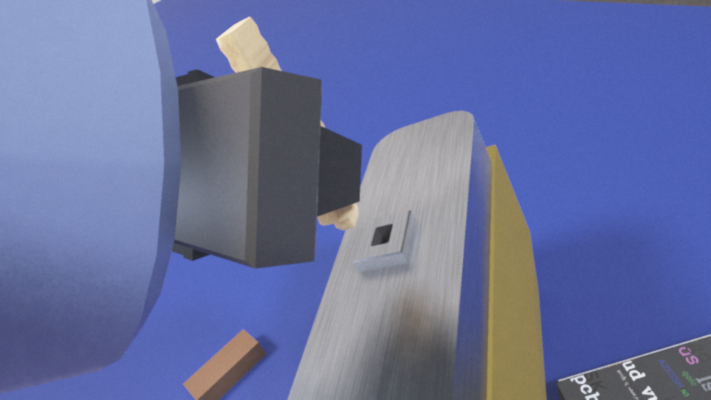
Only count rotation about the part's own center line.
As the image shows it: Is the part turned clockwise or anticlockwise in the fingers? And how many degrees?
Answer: Anticlockwise, 28.0°
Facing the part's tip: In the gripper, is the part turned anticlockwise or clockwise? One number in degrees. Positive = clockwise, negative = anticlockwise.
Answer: 28.0
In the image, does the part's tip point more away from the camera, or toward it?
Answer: Away
